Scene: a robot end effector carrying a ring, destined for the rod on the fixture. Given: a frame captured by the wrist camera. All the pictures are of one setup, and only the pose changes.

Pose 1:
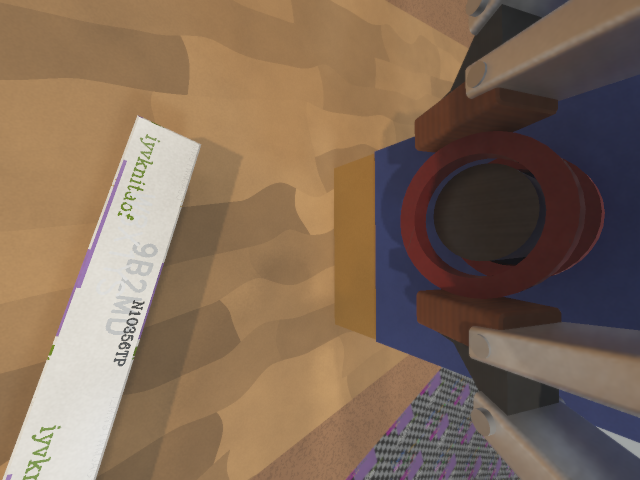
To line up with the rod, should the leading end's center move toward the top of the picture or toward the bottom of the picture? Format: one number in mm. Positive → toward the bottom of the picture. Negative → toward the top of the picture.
-1
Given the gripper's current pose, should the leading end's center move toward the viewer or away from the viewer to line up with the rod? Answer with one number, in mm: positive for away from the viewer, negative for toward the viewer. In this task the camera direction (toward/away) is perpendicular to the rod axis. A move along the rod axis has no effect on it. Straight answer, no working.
0
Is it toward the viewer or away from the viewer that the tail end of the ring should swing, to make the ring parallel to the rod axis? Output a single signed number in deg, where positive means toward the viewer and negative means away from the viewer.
0
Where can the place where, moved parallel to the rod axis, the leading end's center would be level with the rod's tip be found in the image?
(478, 218)
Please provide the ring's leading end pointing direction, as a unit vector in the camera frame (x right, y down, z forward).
[0.79, 0.00, 0.62]

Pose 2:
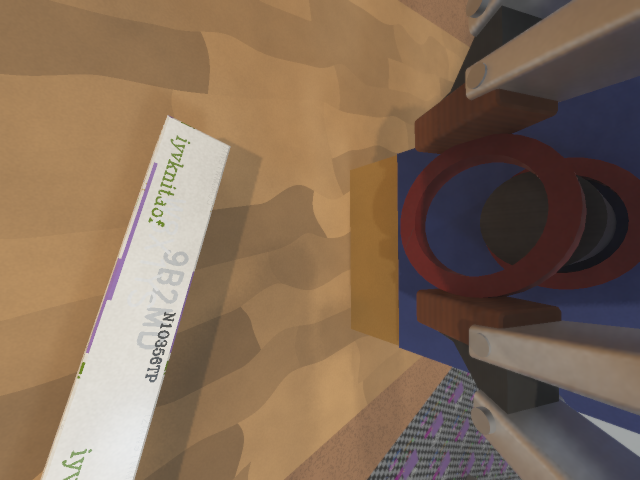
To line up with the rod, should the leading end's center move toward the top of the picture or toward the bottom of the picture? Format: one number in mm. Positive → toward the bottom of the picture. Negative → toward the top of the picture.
-2
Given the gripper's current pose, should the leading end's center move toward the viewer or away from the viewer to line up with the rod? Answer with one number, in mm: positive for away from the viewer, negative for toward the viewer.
-10
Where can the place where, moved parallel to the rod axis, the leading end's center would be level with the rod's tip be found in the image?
(490, 221)
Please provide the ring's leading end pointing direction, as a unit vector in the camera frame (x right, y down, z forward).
[0.76, 0.14, 0.63]

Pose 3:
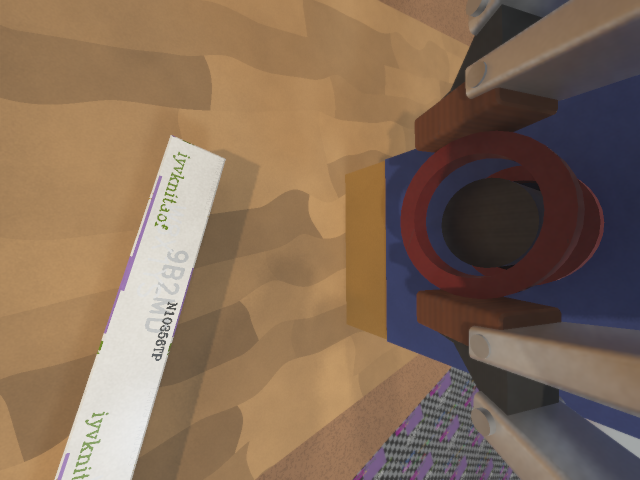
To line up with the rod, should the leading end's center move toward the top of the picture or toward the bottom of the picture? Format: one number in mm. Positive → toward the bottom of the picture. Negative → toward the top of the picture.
1
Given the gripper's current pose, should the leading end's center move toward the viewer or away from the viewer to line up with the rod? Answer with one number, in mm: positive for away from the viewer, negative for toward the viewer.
2
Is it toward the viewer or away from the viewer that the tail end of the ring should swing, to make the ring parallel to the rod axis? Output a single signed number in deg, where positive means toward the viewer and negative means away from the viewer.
0
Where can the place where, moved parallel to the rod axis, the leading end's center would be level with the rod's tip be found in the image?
(490, 219)
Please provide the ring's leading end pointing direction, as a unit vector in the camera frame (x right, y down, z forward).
[0.80, 0.00, 0.59]

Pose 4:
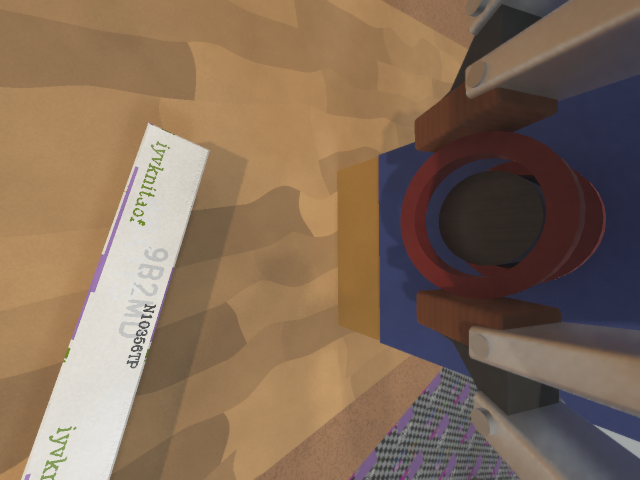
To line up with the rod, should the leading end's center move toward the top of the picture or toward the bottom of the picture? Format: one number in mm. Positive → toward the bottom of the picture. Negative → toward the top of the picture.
0
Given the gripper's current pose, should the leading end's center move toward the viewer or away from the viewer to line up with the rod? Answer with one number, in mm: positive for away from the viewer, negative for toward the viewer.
0
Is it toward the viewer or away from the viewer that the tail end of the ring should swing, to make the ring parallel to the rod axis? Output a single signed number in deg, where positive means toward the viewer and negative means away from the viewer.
0
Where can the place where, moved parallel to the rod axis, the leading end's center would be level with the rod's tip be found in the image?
(483, 218)
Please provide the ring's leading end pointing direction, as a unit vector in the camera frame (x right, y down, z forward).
[0.79, 0.00, 0.62]

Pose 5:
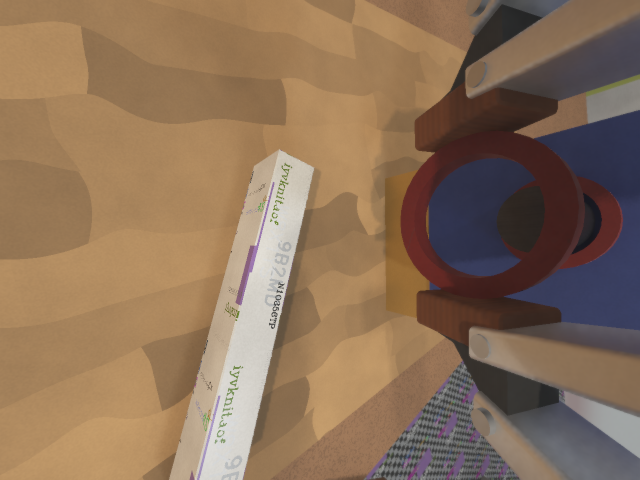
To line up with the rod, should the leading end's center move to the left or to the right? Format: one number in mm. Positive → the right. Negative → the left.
-1
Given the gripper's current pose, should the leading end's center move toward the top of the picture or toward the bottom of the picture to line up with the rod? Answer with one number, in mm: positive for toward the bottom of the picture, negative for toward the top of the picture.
-2
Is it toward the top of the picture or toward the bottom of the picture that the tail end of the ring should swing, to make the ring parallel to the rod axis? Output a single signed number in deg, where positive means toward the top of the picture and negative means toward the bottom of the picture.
0
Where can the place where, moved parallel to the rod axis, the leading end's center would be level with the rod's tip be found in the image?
(537, 225)
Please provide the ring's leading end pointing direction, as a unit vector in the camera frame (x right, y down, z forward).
[0.80, 0.00, 0.60]

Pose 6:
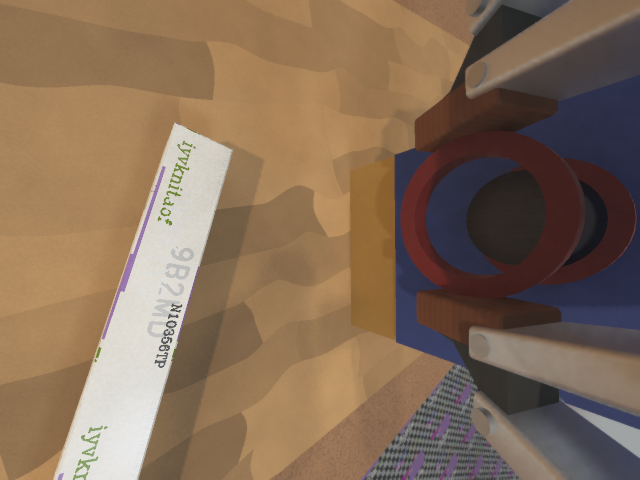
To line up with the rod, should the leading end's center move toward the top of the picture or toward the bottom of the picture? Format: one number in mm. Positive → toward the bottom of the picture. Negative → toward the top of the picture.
-1
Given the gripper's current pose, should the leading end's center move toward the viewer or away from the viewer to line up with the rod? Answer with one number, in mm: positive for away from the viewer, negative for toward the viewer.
-5
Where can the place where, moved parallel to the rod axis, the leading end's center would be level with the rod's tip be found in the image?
(493, 219)
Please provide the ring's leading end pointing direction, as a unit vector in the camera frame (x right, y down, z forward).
[0.79, -0.05, 0.61]

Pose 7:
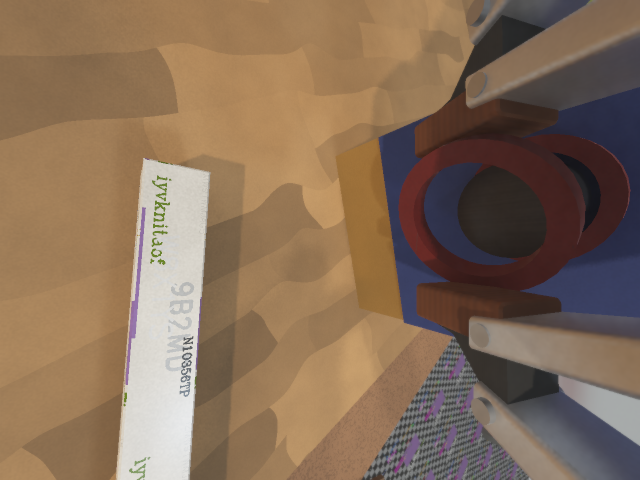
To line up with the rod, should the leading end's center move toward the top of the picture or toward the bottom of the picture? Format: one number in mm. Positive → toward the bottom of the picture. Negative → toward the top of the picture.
1
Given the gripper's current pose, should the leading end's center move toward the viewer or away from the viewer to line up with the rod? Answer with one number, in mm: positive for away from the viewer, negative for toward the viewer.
-4
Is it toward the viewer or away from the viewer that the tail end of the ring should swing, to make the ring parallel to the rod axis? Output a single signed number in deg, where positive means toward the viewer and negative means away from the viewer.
4
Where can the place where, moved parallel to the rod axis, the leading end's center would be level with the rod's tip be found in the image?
(488, 211)
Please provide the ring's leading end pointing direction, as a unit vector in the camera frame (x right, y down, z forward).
[0.71, -0.44, 0.55]

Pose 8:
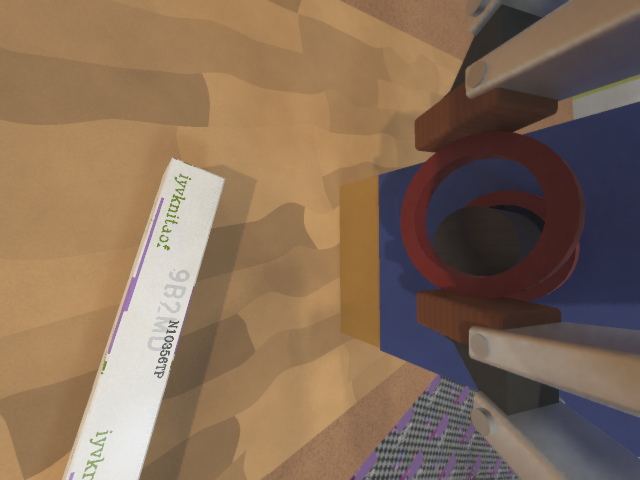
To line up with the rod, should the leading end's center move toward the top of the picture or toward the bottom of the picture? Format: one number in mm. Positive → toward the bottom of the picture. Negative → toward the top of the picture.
9
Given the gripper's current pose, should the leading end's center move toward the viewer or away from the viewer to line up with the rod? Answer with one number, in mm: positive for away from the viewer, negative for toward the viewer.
6
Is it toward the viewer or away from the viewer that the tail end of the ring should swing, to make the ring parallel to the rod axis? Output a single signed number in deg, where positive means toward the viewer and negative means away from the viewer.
0
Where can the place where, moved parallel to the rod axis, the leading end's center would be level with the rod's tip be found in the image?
(494, 220)
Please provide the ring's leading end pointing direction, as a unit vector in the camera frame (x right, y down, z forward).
[0.79, 0.00, 0.62]
